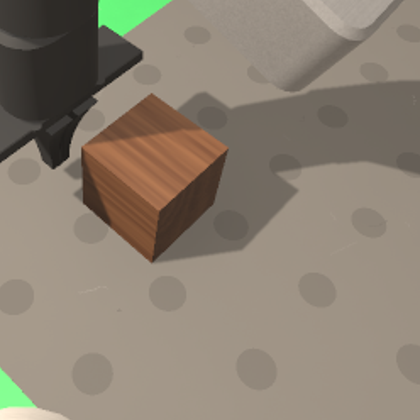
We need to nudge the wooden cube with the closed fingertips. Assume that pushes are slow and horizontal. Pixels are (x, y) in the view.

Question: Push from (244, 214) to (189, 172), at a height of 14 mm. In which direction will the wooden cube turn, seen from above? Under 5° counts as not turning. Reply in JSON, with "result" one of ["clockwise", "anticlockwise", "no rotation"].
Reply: {"result": "anticlockwise"}
